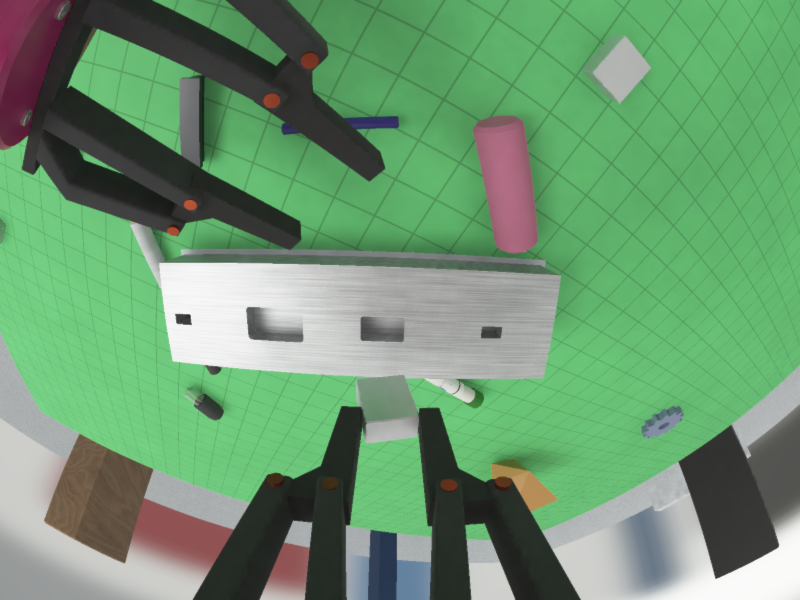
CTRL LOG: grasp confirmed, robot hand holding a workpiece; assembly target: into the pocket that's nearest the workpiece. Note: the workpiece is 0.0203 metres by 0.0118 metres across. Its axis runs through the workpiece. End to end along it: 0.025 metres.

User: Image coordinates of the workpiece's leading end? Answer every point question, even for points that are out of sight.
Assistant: [380, 387]
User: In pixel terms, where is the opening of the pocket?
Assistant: [382, 329]
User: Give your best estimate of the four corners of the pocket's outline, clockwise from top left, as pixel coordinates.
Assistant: [360, 316], [404, 317], [403, 342], [360, 340]
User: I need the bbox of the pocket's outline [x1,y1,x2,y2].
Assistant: [360, 316, 404, 342]
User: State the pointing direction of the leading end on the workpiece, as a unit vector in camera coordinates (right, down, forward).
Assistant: [-0.22, -0.45, 0.87]
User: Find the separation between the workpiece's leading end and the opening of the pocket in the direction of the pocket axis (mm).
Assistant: 30 mm
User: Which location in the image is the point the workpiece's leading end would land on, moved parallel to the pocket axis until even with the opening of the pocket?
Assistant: [382, 357]
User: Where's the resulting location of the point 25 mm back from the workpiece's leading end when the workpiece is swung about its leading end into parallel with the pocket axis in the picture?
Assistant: [377, 420]
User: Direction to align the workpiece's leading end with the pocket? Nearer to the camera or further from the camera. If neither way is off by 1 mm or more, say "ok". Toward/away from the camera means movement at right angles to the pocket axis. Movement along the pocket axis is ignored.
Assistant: Nearer
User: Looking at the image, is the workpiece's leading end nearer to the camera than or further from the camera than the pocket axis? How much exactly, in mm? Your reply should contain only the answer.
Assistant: Further, 15 mm
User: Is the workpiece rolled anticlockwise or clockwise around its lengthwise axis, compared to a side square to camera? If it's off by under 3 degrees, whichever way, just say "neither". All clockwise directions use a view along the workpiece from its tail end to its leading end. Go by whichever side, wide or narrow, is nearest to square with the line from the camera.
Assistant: Clockwise
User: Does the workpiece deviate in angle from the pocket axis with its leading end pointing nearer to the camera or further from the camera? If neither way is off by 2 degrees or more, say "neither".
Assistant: Nearer
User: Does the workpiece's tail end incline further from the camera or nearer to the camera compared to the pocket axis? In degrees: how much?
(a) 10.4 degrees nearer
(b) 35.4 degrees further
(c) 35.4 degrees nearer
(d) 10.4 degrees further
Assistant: d
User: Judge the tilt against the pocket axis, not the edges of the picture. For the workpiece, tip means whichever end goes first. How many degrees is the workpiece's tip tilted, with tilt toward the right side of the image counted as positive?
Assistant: -12.8°
